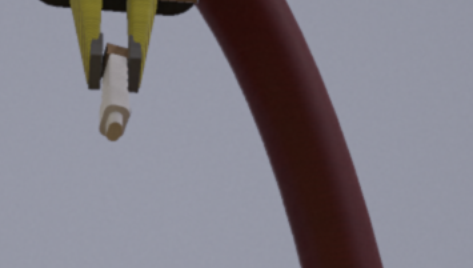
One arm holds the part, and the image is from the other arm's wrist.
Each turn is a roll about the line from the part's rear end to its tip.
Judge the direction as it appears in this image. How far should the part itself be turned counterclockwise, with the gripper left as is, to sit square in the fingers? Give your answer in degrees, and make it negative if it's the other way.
11
